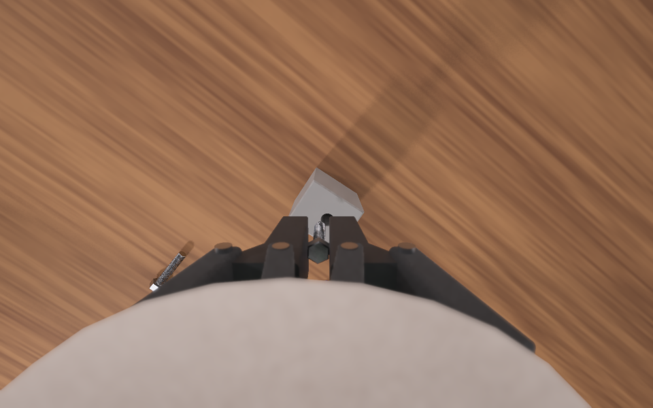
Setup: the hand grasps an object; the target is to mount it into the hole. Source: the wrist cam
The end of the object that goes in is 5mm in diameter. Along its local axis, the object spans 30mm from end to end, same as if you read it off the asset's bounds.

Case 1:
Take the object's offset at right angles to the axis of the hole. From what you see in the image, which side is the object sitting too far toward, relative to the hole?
The left
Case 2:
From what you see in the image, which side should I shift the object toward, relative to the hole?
The right
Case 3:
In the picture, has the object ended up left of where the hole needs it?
Yes
